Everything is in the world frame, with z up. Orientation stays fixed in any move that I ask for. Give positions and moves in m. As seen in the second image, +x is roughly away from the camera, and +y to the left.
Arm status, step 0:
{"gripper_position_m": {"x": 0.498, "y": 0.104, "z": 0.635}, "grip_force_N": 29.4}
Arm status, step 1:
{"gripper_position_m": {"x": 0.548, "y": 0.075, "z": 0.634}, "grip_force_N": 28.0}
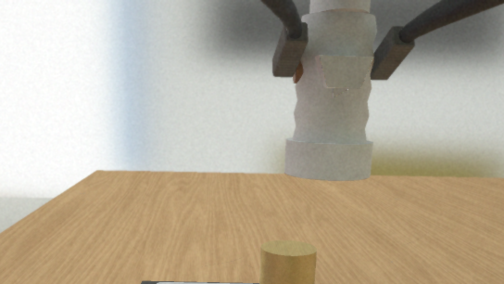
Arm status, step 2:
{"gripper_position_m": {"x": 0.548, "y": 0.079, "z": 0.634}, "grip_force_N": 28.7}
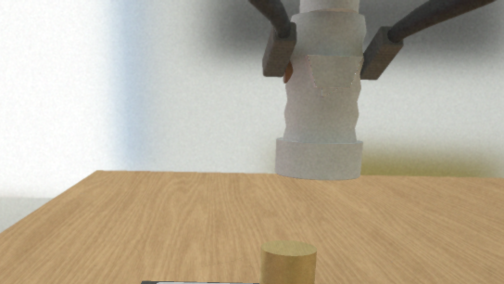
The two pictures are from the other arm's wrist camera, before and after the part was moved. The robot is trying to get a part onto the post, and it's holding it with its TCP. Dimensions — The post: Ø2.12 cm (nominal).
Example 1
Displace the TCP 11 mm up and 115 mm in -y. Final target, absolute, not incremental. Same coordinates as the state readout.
{"x": 0.548, "y": -0.036, "z": 0.645}
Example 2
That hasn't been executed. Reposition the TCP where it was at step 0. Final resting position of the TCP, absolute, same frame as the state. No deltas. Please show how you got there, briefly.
Now at {"x": 0.548, "y": 0.079, "z": 0.634}
Move by {"x": -0.050, "y": 0.025, "z": 0.001}
x: 0.548 - 0.050 = 0.498
y: 0.079 + 0.025 = 0.104
z: 0.634 + 0.001 = 0.635
Answer: {"x": 0.498, "y": 0.104, "z": 0.635}
